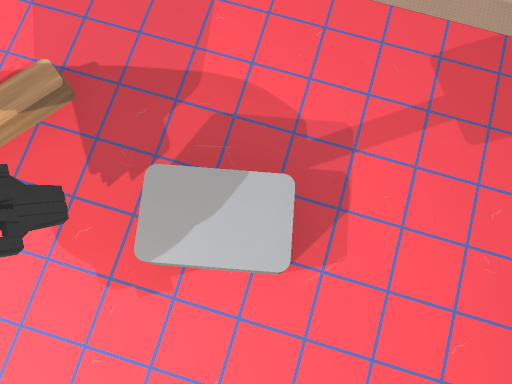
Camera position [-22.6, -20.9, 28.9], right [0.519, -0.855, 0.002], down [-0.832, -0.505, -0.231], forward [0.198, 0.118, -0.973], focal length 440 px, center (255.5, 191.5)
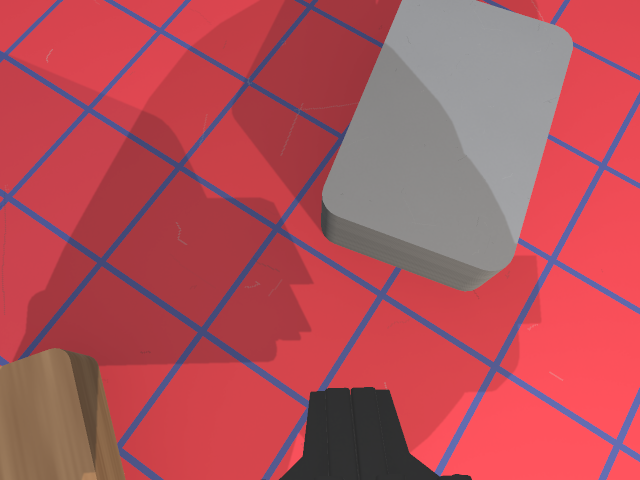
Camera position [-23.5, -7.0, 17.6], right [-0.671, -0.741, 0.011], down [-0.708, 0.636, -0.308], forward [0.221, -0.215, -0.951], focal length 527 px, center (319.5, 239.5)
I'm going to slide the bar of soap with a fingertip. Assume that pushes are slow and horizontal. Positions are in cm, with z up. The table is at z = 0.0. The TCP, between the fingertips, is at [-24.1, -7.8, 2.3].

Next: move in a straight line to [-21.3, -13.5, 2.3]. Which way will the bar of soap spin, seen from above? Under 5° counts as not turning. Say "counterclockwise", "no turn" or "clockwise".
no turn

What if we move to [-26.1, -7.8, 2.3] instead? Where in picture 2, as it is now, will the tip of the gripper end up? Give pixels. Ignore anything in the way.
[399, 461]

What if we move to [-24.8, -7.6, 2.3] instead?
[361, 431]
